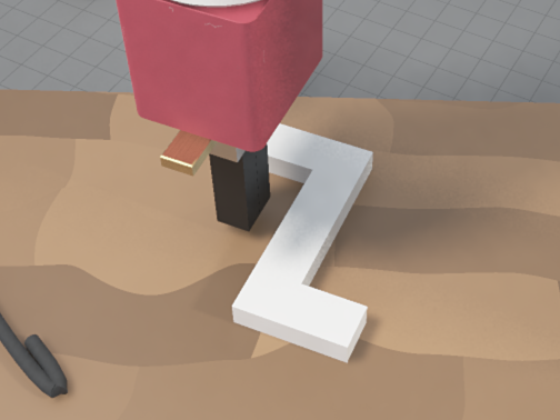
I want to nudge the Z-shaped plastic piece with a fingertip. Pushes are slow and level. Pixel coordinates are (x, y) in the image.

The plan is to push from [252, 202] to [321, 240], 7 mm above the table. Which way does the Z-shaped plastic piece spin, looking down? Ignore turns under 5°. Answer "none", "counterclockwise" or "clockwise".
none
